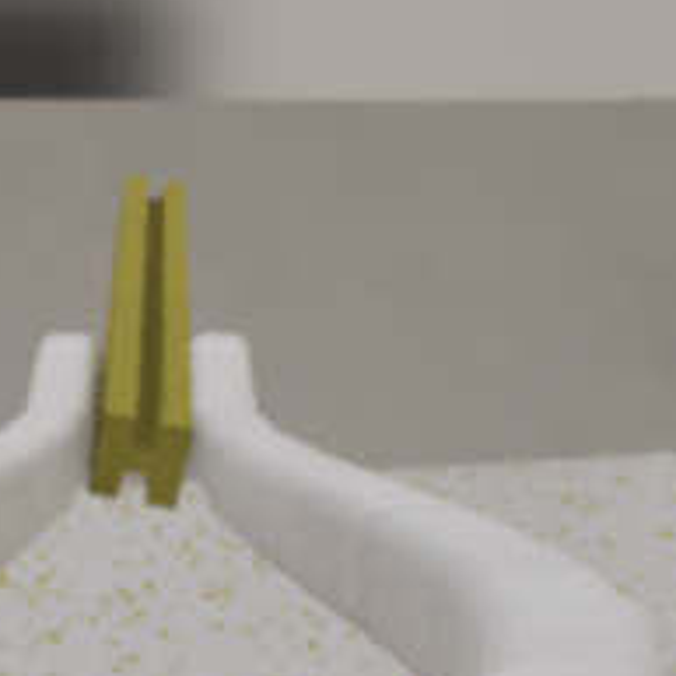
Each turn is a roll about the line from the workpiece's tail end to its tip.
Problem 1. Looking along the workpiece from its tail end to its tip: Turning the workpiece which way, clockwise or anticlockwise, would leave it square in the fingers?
Anticlockwise

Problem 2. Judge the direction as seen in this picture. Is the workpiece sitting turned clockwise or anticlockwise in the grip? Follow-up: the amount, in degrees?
12° clockwise

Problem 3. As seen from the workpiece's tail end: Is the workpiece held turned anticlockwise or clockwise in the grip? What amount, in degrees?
12° clockwise

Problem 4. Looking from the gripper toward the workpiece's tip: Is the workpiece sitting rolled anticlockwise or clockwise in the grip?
Clockwise
